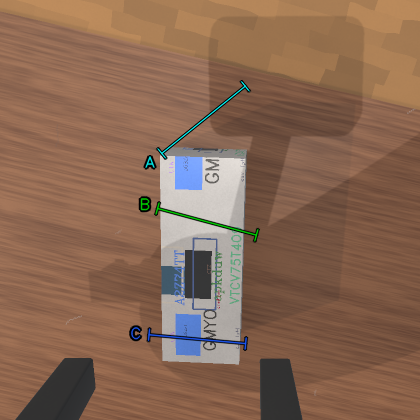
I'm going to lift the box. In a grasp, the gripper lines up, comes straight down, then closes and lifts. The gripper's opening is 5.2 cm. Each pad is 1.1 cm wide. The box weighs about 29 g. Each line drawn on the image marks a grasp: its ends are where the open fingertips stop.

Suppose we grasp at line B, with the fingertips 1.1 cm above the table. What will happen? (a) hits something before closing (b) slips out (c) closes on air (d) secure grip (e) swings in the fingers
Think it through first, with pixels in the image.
Open fingertips: (157, 208) and (256, 235)
Way in: clear.
The fingers overlap it by 1.8 cm from their tips.
Width at the pads: 4.1 cm
Once gripped, the pads press on it about 15° from head-on.
Weight: about 29 g
Center of mass: (205, 254), 1.6 cm horizontally from the middle of where it's gripped
The pads can hold that.
Answer: d
